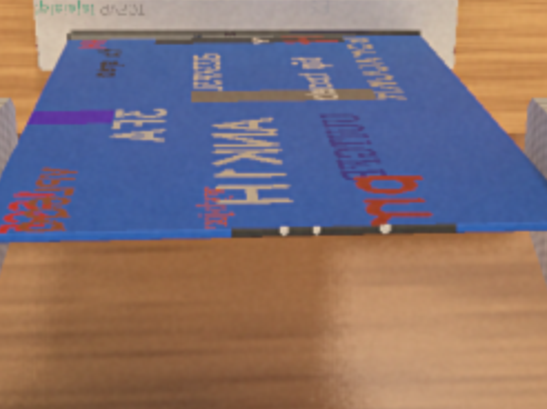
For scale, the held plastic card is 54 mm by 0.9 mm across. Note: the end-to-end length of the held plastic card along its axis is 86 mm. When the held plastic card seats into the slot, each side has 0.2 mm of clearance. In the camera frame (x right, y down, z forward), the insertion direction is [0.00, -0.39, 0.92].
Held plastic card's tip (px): [245, 40]
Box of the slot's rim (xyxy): [76, 30, 415, 38]
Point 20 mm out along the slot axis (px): [243, 74]
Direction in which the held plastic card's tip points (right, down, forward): [-0.06, -0.30, 0.95]
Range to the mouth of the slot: 19.7 cm
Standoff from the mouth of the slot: 3 mm
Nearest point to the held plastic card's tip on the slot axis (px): [245, 39]
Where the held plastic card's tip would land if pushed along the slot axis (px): [245, 34]
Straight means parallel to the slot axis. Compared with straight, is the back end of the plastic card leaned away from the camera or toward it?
Toward the camera
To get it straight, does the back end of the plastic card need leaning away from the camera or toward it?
Away from the camera
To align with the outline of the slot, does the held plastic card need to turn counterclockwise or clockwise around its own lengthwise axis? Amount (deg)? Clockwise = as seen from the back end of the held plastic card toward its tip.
0.0°
